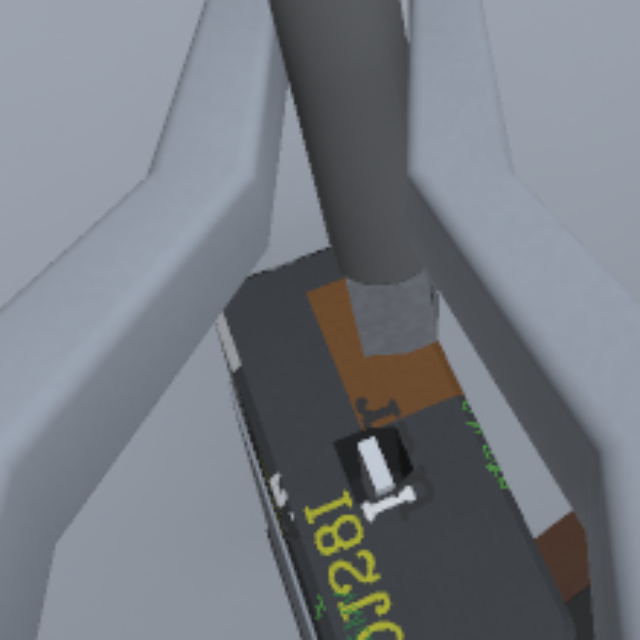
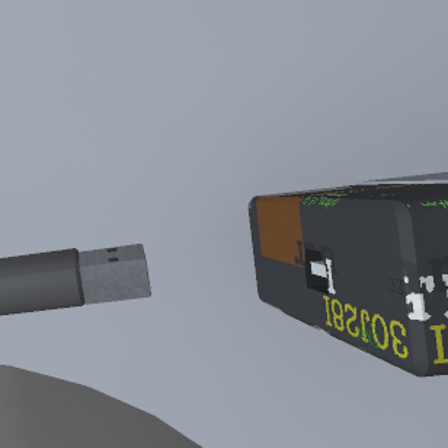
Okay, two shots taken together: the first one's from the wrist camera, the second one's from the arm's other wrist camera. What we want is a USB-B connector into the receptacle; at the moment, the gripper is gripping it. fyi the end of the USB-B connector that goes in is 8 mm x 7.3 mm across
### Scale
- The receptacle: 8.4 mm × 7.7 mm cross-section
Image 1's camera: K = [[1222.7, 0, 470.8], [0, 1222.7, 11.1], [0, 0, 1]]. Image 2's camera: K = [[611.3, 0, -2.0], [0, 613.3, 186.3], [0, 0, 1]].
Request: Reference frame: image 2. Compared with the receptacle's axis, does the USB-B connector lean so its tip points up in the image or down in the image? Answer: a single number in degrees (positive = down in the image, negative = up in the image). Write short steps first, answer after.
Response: Tip at (146, 267)
20 mm back along its center line: (39, 281)
If it were straight, that would be at (38, 279)
The difference has a component of 2.0 px down in the image
At about 5.42 px/mm, that's 2.0 / 5.42 = 0.4 mm
Its rear end leans asin(0.4 / 20) = 1° that way, so its tip points up in the image
Answer: -1
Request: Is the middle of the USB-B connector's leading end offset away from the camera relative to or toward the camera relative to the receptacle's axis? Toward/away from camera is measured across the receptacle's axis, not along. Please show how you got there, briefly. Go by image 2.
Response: Image 2: tip at (146, 267), receptacle at (315, 270)
Image 1: tip at (402, 321), receptacle at (374, 460)
Let g be the gap along the axis, d the offset away from image 2's camera, and s the offset downward in image 2
s ≈ -3.7 mm
In image 2 it looks 27.3 mm out along the axis: 0.91 g + 0.41 d + 0.01 s = 27.3
In image 1 it looks 12.5 mm out along the axis: 0.43 g + 0.83 d - 0.36 s = 12.5
Solving: g = 31.3 mm, d = -2.7 mm
Answer: toward
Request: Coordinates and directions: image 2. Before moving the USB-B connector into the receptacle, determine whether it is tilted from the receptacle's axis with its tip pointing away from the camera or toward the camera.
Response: toward
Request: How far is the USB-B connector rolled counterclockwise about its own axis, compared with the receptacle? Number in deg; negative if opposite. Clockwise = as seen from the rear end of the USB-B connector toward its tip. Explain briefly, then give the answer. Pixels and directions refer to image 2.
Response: Across its tip, its midline runs from (144, 250) to (148, 284)
Matched to the receptacle, that would run from (143, 248) to (149, 287)
So it's rolled about 23° clockwise
Answer: -23
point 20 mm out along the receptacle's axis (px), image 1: (364, 375)
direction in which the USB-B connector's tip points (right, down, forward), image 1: [0.09, 0.78, 0.62]
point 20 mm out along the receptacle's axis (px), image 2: (206, 281)
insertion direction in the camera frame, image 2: [0.99, -0.11, -0.04]
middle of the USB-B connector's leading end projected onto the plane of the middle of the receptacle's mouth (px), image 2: (318, 249)
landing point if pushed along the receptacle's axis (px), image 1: (413, 462)
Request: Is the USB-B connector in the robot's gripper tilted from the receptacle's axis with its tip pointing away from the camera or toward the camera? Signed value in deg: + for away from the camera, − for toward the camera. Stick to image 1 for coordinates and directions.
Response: -7
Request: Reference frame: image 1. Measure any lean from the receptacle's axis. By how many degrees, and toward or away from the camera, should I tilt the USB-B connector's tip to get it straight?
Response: 7 degrees, away from the camera.
